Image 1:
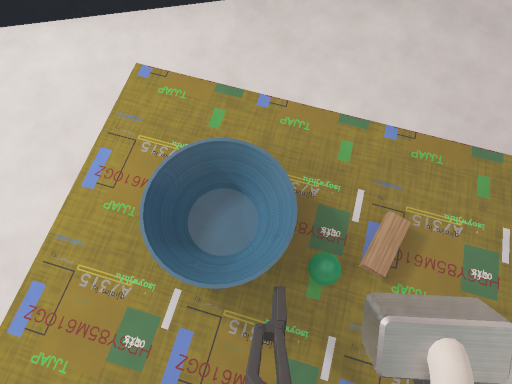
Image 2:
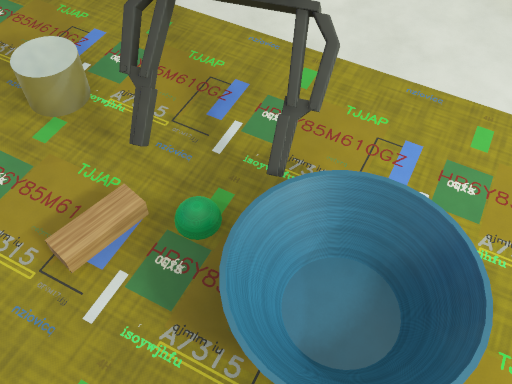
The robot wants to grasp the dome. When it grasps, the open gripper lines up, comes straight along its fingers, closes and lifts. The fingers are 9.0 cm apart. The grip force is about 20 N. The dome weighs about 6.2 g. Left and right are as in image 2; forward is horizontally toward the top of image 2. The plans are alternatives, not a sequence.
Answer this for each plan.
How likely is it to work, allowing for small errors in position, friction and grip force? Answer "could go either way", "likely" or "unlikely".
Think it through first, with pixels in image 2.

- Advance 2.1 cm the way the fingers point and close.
Open fingertips: (140, 175) and (261, 202)
Their height above the table: 1.9 cm
Way in: clear.
Between the pads: nothing. They close 0.6 cm short of it.
Answer: unlikely

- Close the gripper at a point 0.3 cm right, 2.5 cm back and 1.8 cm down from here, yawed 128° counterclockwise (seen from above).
Open fingertips: (189, 158) and (231, 255)
Their height above the table: 1.6 cm
Way in: clear.
The fingers overlap it by 0.7 cm from their tips.
They meet a corner or a slope.
That's too steep for friction to hold.
Answer: unlikely
